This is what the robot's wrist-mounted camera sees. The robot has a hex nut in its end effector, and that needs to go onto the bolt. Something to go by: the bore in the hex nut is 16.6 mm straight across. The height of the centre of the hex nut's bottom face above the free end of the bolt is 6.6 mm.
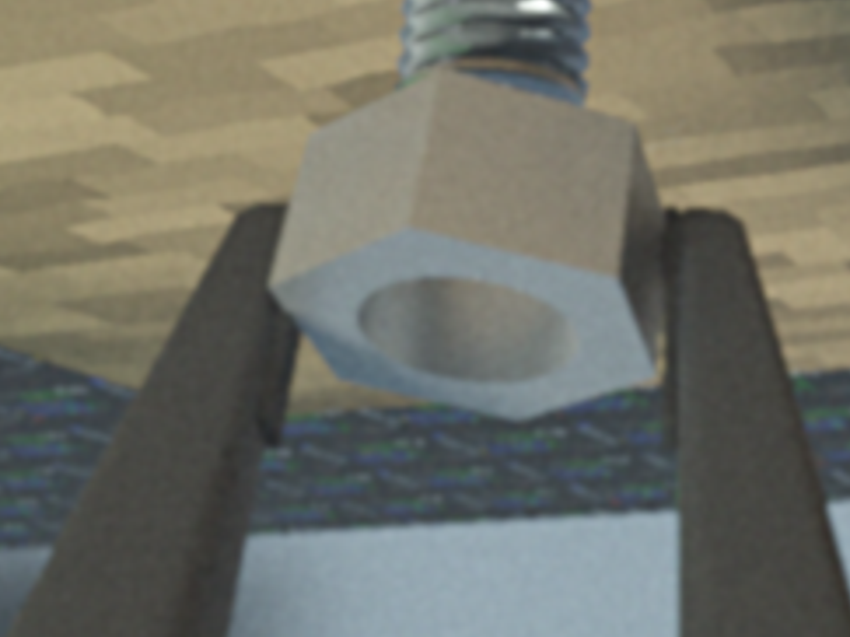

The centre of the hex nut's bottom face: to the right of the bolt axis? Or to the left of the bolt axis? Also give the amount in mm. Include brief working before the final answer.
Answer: Leading end at [494, 178], bolt at [491, 108]
Gap along the axis ≈ 6.6 mm
Pushed straight on, it lands at [499, 101]
Its miss has a component of 7.2 px right
Scale that way ≈ 12.4 px/mm
Offset = 7.2 / 12.4 = 0.6 mm
Final answer: 0.6 mm right

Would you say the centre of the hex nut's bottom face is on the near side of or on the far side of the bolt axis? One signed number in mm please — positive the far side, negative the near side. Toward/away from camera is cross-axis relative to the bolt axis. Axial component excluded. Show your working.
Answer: Leading end at [494, 178], bolt at [491, 108]
Gap along the axis ≈ 6.6 mm
Pushed straight on, it lands at [499, 101]
Its miss has a component of 8.0 px to the near side
Scale that way ≈ 4.66 px/mm
Offset = 8.0 / 4.66 = 1.7 mm
Final answer: -1.7

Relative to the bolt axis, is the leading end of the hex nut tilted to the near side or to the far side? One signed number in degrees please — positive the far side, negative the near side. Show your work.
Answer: If it were straight, the hex nut would be seen about 70° from end-on
It's seen about 58° from end-on
Its tail end leans 70 - 58 = 12° to the near side, so its leading end points to the far side
Final answer: 12

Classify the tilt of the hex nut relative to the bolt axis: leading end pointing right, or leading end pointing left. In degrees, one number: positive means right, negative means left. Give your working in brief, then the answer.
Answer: Leading end at [494, 178]
10 mm back along its center line: [475, 289]
If it were straight, that would be at [487, 301]
The difference has a component of 12.9 px left
At about 13.26 px/mm, that's 12.9 / 13.26 = 1.0 mm
Its tail end leans asin(1.0 / 10) = 6° that way, so its leading end points right
Final answer: 6
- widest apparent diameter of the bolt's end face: 178 px
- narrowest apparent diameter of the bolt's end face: 67 px
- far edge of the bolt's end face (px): [489, 140]
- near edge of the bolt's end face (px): [493, 73]
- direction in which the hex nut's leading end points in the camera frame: [0.07, -0.79, 0.61]
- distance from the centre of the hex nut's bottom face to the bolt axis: 1.8 mm
